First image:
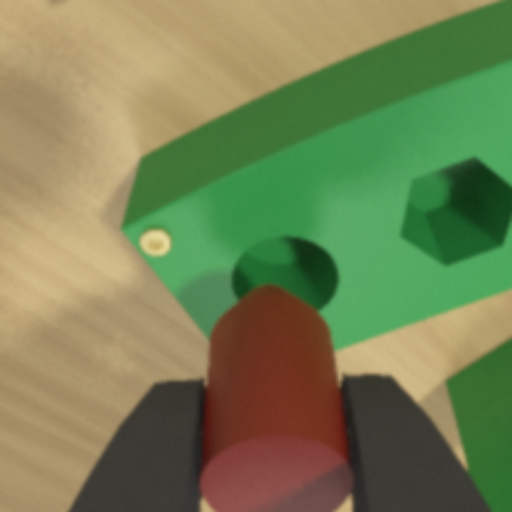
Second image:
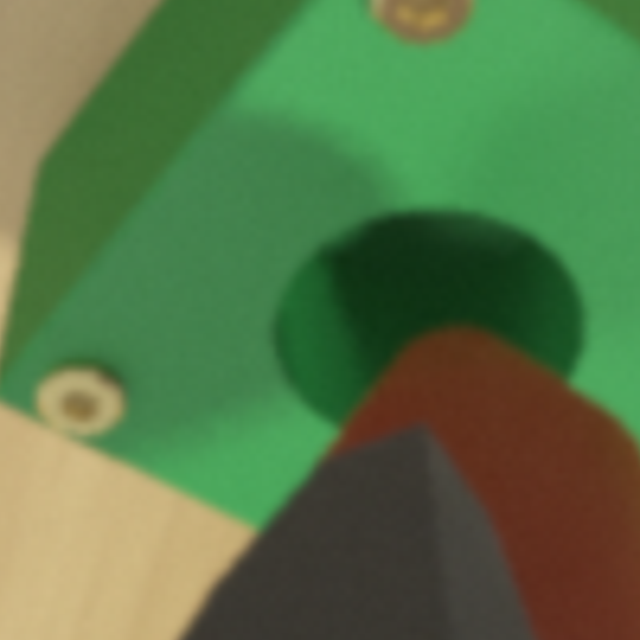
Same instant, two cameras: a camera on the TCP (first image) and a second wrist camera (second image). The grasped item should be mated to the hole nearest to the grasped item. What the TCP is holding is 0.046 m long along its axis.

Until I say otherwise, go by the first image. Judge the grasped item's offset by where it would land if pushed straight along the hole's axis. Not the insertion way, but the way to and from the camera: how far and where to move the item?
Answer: 3 mm farther from the camera
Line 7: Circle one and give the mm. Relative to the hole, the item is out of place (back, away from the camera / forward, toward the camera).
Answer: Forward, toward the camera, 3 mm
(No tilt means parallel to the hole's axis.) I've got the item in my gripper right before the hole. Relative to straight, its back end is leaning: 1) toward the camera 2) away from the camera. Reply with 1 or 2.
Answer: 1
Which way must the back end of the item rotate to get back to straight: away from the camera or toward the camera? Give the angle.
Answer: Away from the camera, 4°
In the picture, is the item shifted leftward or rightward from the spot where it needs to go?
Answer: It's shifted leftward.
